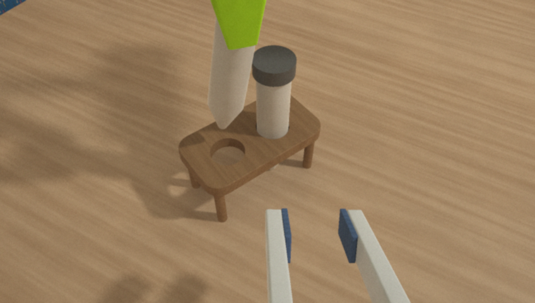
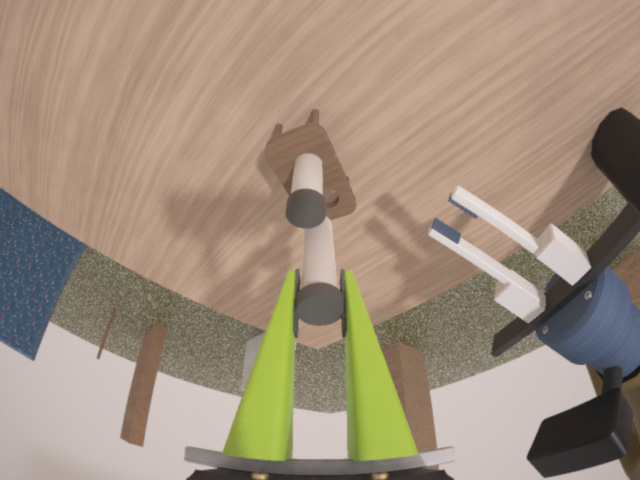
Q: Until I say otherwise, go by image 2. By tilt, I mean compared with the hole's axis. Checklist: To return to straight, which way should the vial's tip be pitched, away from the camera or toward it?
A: The tip should be pitched 9.9° toward the camera.
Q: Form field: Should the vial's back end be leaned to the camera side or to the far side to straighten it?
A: The back end should be leaned 9.9° to the far side.
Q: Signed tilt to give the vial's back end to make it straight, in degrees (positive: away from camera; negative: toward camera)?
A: +9.9°
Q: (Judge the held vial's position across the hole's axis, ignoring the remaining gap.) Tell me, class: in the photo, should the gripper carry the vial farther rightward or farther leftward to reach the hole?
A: It should carry it farther rightward.
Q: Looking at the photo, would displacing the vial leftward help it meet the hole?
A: No
